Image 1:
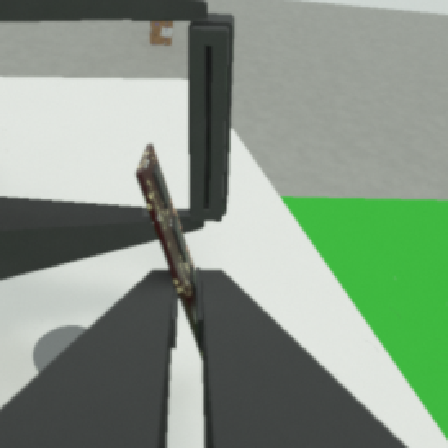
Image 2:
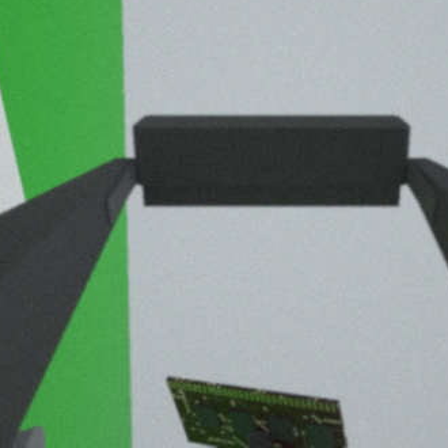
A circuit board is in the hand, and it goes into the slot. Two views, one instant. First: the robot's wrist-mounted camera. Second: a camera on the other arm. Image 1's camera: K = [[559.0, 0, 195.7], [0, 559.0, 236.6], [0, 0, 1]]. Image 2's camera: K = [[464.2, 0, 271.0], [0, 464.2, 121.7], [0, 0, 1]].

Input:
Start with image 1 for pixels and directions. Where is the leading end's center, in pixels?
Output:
(186, 252)
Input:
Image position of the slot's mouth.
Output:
(207, 134)
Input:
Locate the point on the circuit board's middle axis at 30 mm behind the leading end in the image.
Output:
(186, 300)
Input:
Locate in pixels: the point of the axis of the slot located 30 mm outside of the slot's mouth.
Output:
(200, 166)
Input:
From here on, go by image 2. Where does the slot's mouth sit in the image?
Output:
(271, 197)
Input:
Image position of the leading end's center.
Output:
(246, 388)
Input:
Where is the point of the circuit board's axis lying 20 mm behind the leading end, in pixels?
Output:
(258, 430)
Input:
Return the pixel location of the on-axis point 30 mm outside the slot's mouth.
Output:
(271, 285)
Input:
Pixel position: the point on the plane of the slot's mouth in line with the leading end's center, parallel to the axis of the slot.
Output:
(243, 198)
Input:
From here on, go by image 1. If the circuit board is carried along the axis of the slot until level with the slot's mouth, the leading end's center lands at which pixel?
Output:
(206, 155)
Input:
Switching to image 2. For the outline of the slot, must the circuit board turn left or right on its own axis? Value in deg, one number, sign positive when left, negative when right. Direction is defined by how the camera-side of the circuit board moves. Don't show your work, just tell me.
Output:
-18.0
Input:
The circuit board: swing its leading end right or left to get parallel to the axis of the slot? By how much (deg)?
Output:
right, 11.2°
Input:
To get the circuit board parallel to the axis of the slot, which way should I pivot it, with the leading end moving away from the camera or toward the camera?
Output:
away
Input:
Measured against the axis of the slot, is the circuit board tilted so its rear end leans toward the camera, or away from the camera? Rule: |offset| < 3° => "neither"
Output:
away
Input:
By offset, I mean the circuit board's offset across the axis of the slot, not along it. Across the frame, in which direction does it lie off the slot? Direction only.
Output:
left
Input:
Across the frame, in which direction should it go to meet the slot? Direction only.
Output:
right
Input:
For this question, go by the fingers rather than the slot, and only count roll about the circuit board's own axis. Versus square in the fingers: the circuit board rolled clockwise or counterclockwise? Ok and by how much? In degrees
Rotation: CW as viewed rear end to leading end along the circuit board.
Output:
counterclockwise, 18.3°
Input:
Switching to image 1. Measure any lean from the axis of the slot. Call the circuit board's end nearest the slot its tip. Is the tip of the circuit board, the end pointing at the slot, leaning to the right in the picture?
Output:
No
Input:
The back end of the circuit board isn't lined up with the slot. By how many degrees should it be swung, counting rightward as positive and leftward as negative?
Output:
-3.8°
